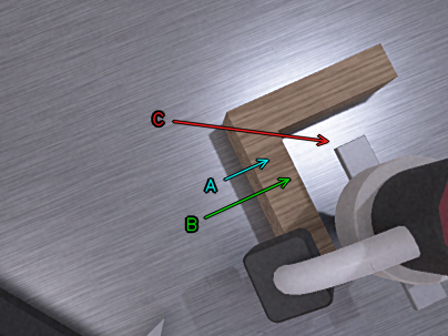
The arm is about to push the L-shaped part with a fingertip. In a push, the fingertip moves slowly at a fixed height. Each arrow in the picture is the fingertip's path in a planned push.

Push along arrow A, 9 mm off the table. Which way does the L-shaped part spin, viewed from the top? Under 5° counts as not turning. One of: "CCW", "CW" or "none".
none
